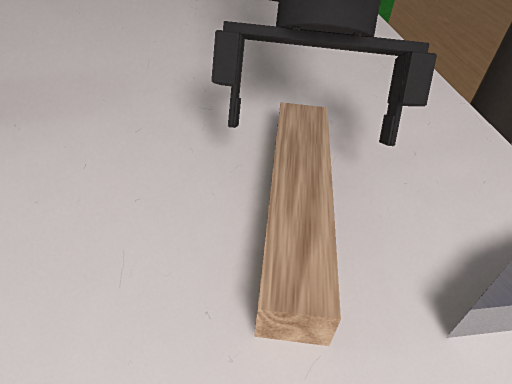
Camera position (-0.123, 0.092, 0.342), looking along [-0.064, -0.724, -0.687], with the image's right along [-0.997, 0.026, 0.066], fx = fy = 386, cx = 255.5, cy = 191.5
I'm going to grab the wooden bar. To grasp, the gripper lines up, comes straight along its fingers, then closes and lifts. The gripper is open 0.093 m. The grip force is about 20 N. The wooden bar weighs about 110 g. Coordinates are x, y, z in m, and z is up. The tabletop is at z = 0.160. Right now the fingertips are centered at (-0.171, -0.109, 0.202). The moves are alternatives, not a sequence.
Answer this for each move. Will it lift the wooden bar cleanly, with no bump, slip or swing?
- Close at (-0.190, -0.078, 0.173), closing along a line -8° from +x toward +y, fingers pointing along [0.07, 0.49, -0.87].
Yes
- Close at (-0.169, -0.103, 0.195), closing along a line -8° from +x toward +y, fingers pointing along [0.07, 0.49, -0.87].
No
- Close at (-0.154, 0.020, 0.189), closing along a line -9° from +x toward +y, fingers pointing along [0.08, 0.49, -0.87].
No
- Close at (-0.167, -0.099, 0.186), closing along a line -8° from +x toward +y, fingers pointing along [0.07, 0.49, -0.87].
Yes
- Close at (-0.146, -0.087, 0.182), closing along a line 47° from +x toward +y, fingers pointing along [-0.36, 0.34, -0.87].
No
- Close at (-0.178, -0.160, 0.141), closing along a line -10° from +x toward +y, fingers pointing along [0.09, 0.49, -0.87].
No
